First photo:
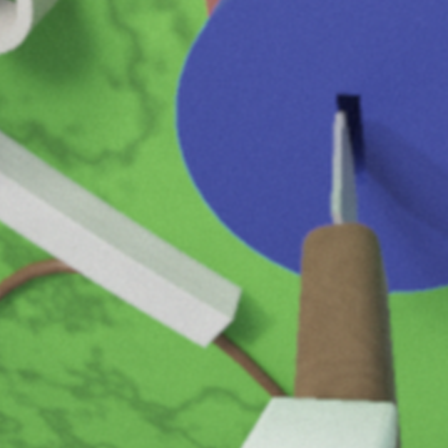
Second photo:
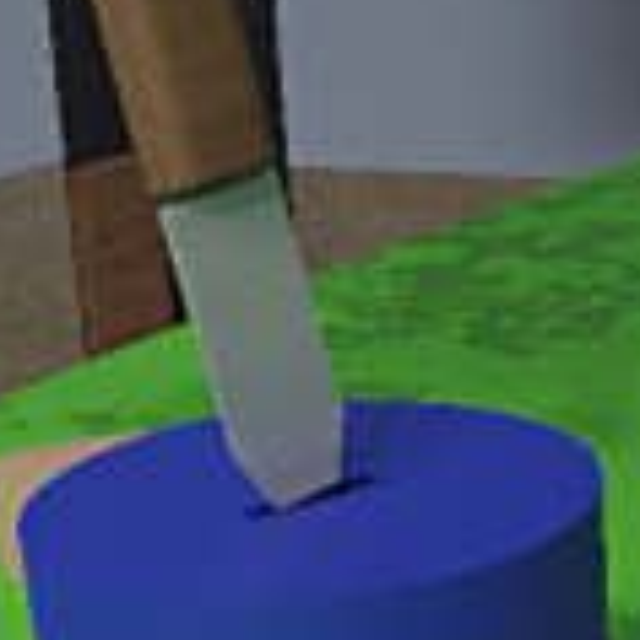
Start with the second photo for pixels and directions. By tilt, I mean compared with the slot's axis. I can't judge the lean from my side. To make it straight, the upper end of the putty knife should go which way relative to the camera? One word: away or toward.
toward

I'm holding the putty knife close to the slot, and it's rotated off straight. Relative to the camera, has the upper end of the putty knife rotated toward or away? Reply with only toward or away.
away

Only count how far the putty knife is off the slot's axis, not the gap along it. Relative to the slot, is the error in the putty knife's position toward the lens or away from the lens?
Toward the lens

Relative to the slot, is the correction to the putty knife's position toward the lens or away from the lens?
Away from the lens

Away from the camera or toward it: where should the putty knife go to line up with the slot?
Away from it

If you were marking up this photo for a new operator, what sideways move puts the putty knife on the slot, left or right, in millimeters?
Right, 0.9 mm

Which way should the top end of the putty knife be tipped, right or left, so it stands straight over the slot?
It should be tipped right.

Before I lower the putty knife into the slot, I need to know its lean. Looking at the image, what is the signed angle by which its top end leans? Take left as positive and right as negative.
11°

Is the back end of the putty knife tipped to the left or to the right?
left
